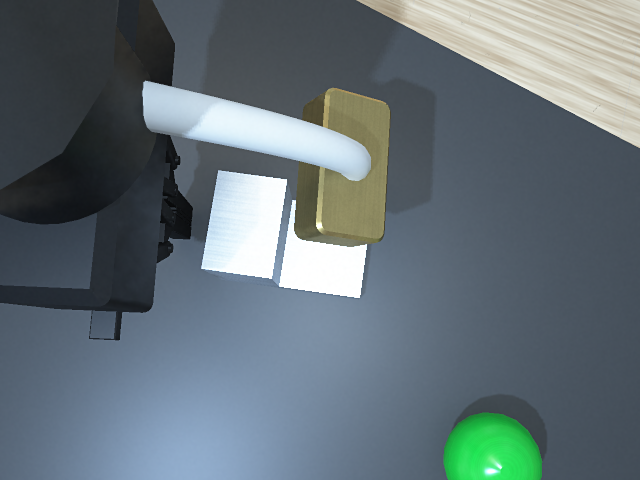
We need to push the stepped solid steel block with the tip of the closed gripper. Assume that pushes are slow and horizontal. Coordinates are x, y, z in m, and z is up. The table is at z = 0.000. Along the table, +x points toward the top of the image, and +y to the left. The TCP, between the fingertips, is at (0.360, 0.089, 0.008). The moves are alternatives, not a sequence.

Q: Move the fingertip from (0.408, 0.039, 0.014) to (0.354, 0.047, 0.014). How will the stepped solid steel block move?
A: It slides, and turns counterclockwise by about 20° (seen from above).

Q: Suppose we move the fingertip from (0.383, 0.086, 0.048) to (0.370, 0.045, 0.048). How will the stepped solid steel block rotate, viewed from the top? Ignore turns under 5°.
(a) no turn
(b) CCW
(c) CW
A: c

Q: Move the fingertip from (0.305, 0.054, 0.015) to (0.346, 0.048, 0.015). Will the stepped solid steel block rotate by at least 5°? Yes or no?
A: Yes

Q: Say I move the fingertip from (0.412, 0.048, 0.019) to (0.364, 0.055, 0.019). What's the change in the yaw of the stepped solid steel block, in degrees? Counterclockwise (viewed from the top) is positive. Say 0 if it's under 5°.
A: 22
